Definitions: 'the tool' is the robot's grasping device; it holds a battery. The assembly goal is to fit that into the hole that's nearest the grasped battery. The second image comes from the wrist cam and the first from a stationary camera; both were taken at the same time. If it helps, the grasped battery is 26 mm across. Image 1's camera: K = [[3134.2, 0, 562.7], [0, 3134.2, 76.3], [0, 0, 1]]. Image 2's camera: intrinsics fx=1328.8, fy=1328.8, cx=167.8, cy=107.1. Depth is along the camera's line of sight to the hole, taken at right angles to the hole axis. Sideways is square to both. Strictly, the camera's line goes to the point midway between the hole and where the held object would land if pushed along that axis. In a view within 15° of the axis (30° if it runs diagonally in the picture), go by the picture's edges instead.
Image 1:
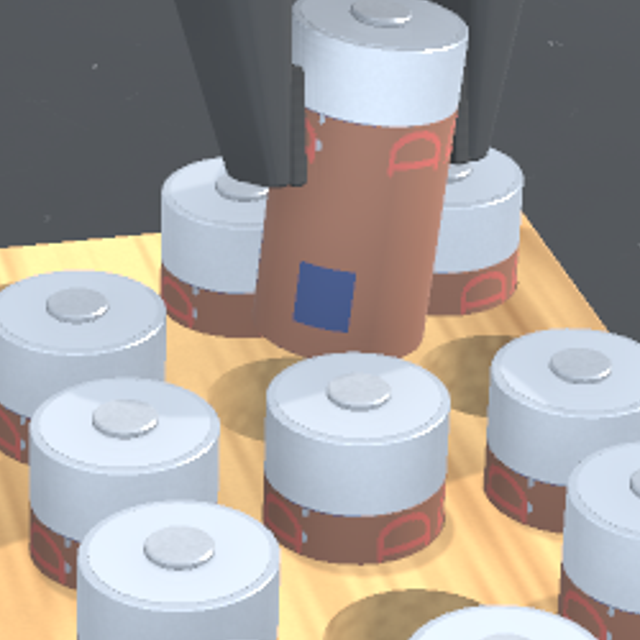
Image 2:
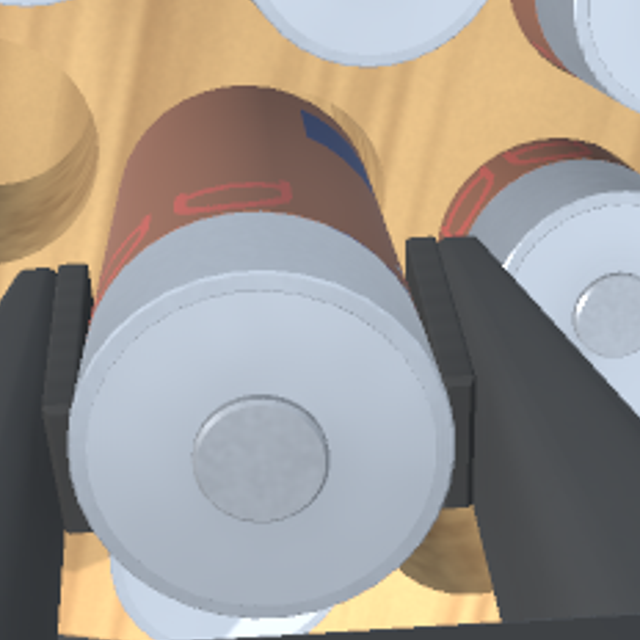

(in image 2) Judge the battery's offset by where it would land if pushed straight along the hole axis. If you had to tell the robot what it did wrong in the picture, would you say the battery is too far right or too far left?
I'd say it's too far left.

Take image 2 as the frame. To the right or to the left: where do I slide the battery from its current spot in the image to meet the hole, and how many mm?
To the right, 2.9 mm

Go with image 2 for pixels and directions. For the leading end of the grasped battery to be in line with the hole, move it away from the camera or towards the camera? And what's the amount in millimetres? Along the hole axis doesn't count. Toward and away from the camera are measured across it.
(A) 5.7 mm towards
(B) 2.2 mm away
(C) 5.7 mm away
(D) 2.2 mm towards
C

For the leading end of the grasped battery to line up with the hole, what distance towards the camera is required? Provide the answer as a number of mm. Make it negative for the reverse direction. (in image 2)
-5.7
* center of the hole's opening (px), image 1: (293, 400)
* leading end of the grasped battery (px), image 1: (337, 327)
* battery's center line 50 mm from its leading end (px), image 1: (380, 17)
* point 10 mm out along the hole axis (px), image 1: (295, 342)
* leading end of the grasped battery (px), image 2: (244, 206)
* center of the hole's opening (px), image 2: (271, 201)
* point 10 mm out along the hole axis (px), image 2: (285, 230)
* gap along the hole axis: 13.5 mm
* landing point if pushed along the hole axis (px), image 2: (228, 168)
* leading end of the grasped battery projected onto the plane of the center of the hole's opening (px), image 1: (334, 405)
